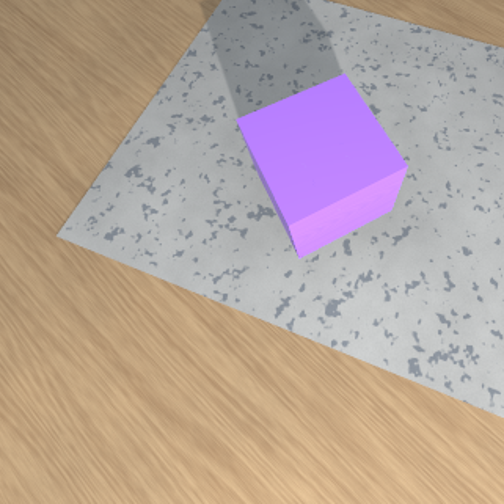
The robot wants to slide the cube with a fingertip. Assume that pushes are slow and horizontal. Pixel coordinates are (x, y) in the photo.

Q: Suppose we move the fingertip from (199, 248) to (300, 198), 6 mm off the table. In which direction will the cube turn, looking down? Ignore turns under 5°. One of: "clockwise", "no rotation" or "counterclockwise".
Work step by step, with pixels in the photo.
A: In the photo, it goes mostly right.
The center of mass is at (321, 169). Projected to the push's height, it's at (322, 186).
The push's line passes through the center of mass.
Pushing right, through the center of mass, slides it with almost no turn.
Answer: no rotation
